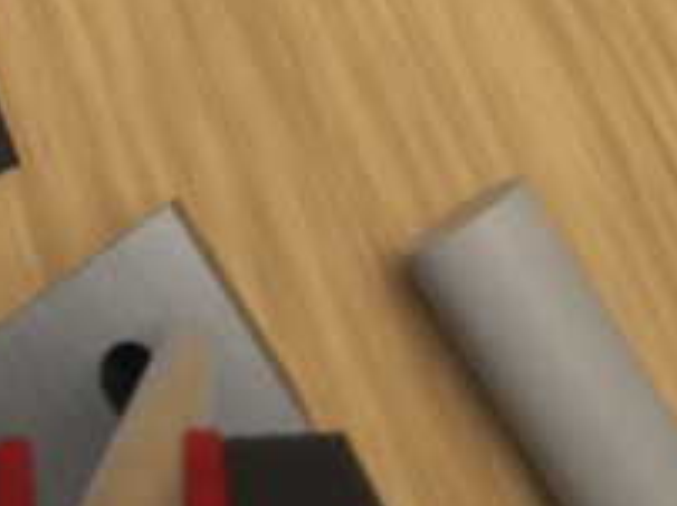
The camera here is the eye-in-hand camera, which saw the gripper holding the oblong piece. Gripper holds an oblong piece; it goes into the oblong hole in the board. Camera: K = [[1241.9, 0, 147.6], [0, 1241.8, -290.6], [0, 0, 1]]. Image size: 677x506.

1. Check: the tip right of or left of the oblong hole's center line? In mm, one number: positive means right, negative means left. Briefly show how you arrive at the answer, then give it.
Tip at (188, 360), oblong hole at (134, 383)
Gap along the axis ≈ 9.6 mm
Pushed straight in, it lands at (190, 345)
Its miss has a component of 56.4 px right
Scale that way ≈ 9.8 px/mm
Offset = 56.4 / 9.8 = 5.8 mm
Answer: 5.8
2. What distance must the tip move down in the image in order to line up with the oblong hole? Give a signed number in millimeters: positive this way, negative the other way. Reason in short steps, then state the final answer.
Tip at (188, 360), oblong hole at (134, 383)
Gap along the axis ≈ 9.6 mm
Pushed straight in, it lands at (190, 345)
Its miss has a component of 38.1 px up in the image
Scale that way ≈ 10.98 px/mm
Offset = 38.1 / 10.98 = 3.5 mm
Answer: 3.5
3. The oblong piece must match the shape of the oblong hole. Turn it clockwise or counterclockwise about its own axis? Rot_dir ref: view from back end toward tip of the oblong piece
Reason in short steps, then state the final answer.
Across its tip, its midline runs from (160, 360) to (217, 359)
Matched to the oblong hole, that would run from (165, 377) to (212, 343)
So it's rolled about 32° clockwise
Answer: Counterclockwise
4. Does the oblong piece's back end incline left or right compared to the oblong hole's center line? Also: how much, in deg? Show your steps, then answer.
Tip at (188, 360)
50 mm back along its center line: (147, 497)
If it were straight, that would be at (173, 495)
The difference has a component of 25.3 px left
At about 17.48 px/mm, that's 25.3 / 17.48 = 1.4 mm
Its back end leans asin(1.4 / 50) = 2° that way, so its tip points right
Answer: Left, 2 deg
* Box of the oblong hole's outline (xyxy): [98, 341, 169, 426]
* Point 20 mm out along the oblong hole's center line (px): (120, 423)
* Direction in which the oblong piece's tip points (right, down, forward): [0.08, 0.33, 0.94]
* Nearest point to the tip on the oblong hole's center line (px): (128, 401)
